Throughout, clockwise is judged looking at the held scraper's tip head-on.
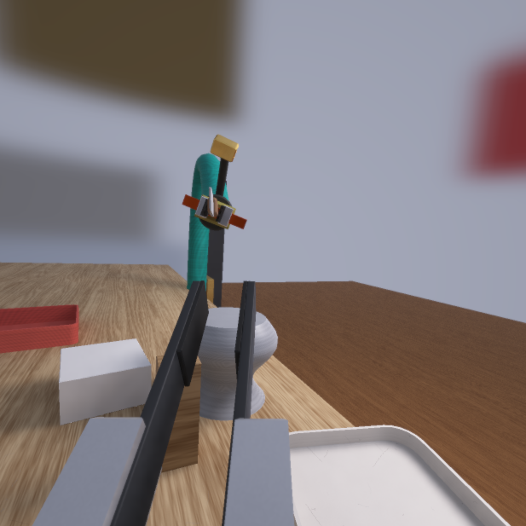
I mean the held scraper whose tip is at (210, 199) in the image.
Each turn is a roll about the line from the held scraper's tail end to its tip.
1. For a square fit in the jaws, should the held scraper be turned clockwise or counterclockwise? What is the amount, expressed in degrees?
22 degrees clockwise
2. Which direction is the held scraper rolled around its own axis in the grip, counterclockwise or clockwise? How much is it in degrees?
22 degrees counterclockwise
